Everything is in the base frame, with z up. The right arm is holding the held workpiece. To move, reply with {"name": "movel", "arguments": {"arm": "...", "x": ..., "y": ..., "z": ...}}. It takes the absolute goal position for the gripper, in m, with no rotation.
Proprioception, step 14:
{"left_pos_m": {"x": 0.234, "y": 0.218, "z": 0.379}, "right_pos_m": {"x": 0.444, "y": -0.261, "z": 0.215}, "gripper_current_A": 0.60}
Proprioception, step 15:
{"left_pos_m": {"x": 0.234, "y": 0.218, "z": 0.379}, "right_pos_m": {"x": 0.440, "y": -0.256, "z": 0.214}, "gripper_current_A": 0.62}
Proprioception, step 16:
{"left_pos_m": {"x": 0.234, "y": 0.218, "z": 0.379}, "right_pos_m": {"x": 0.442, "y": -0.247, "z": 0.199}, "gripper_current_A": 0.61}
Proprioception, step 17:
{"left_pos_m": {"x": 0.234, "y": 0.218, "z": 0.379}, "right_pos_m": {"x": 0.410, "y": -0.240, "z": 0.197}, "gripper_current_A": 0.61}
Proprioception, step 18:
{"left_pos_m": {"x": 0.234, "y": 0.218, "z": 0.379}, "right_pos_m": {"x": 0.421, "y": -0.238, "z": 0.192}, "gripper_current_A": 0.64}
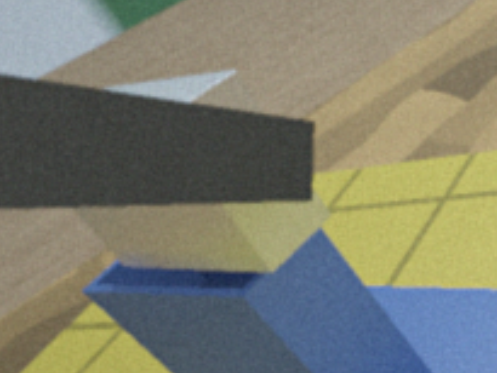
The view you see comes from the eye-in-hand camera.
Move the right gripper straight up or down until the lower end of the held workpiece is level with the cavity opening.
{"name": "movel", "arguments": {"arm": "right", "x": 0.421, "y": -0.238, "z": 0.190}}

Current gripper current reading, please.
0.64 A

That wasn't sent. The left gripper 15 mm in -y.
{"name": "movel", "arguments": {"arm": "left", "x": 0.234, "y": 0.203, "z": 0.379}}

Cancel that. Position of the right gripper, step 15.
{"x": 0.440, "y": -0.256, "z": 0.214}
